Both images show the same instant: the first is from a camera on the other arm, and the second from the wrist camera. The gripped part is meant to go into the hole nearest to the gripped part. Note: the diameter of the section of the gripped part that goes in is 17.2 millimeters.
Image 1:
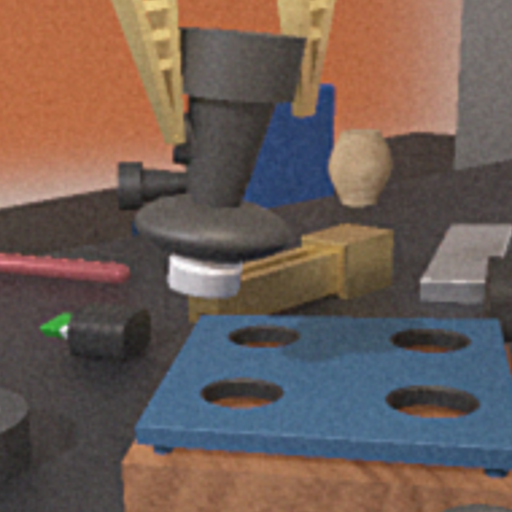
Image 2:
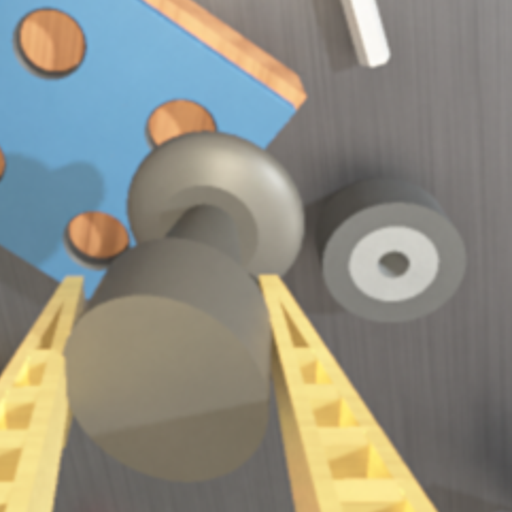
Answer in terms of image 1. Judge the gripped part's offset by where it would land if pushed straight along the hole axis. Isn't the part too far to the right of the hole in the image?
No
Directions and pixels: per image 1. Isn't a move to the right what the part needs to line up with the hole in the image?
Yes
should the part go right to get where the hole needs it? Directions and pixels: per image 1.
yes
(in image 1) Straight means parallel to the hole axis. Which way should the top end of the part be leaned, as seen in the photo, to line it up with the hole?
Left
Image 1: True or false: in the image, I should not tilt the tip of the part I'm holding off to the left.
True
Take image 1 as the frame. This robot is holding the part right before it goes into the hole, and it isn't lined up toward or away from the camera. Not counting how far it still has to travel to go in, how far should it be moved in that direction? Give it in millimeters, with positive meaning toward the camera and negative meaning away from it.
-7.2 mm
